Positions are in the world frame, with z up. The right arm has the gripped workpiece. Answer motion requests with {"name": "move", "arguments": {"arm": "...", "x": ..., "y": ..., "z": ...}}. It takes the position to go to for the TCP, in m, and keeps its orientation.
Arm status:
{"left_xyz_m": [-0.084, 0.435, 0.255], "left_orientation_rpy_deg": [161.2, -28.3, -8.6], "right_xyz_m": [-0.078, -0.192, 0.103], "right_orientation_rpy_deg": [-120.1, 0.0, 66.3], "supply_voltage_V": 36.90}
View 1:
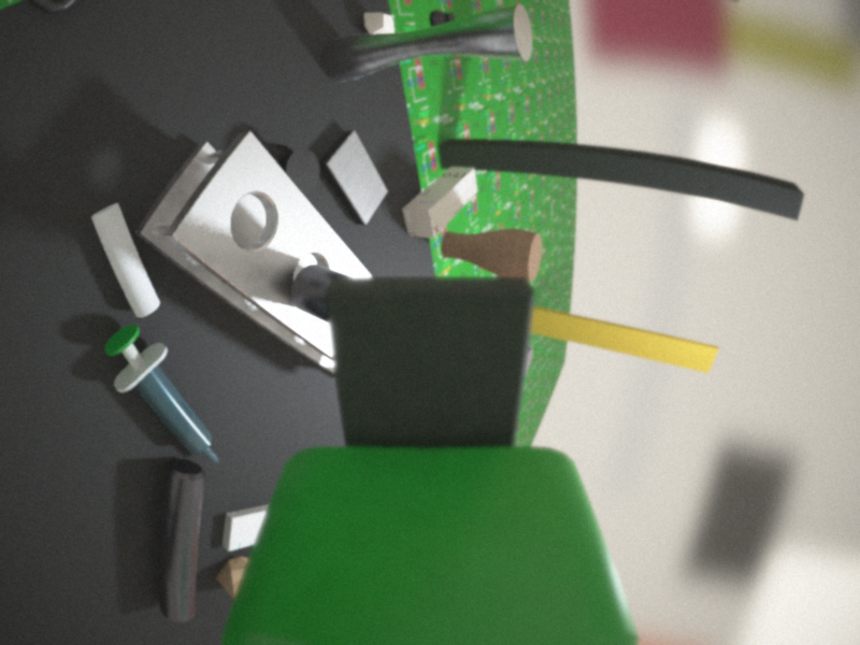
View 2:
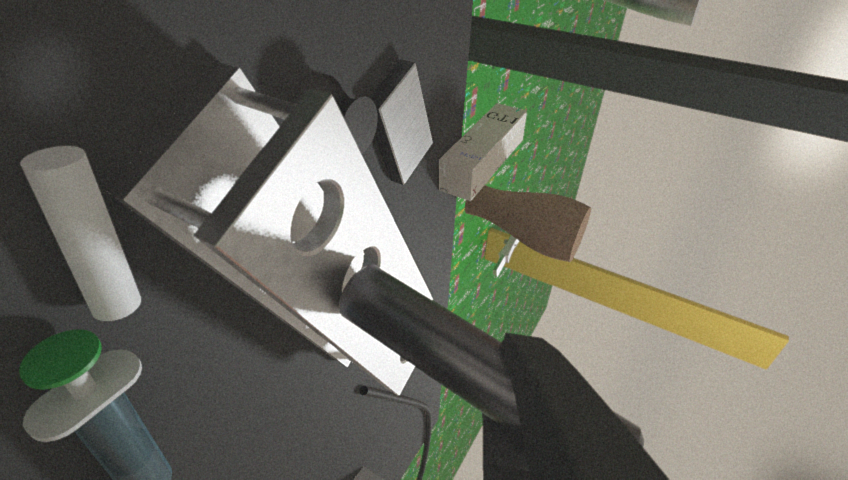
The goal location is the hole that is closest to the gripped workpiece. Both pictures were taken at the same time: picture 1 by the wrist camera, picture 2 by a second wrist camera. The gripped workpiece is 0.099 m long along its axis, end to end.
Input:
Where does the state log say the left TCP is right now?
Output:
[-0.084, 0.435, 0.255]
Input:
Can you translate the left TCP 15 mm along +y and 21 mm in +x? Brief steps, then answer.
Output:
Now at [-0.084, 0.435, 0.255]
Move by [0.021, 0.015, 0.000]
x: -0.084 + 0.021 = -0.063
y: 0.435 + 0.015 = 0.450
z: 0.255 + 0.000 = 0.255
Answer: {"name": "move", "arguments": {"arm": "left", "x": -0.063, "y": 0.450, "z": 0.255}}
